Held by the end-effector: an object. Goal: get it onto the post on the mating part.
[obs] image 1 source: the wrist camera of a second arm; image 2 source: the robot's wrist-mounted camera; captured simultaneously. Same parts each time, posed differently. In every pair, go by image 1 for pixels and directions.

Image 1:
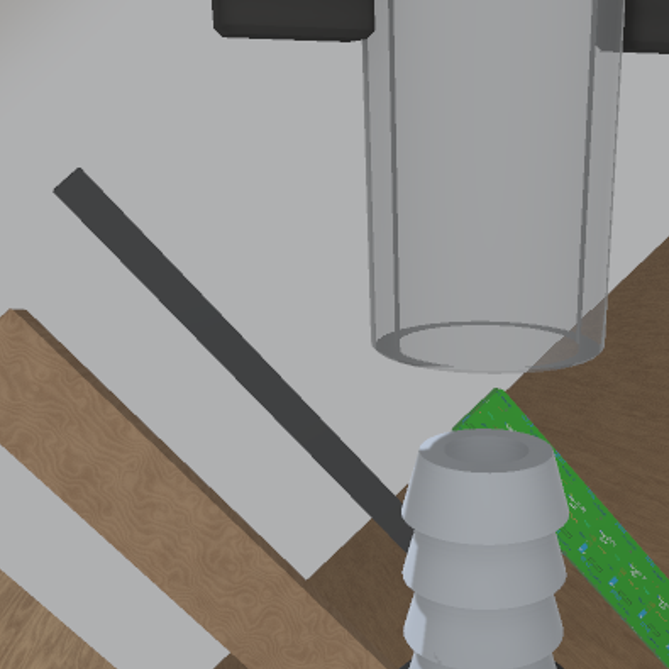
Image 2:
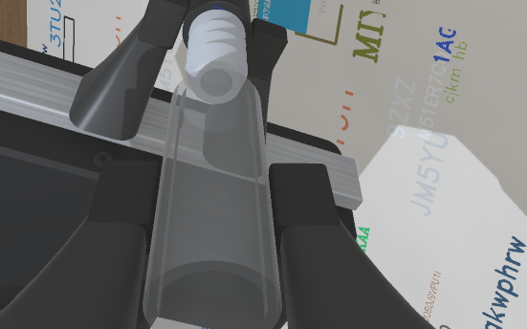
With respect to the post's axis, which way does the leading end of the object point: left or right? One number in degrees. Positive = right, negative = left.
0.0

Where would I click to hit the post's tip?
[486, 449]

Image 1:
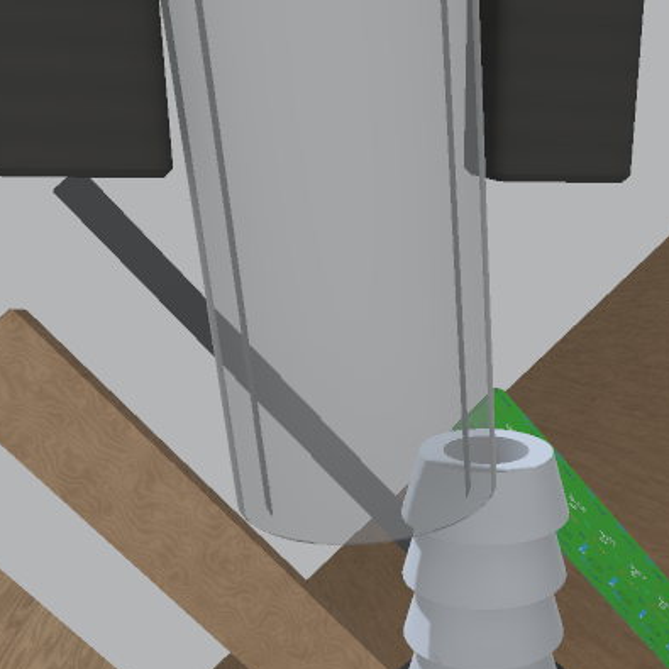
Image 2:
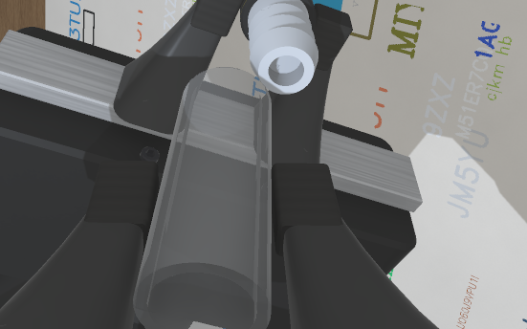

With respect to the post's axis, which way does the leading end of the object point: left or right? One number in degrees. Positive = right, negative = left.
3.1

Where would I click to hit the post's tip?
[486, 449]
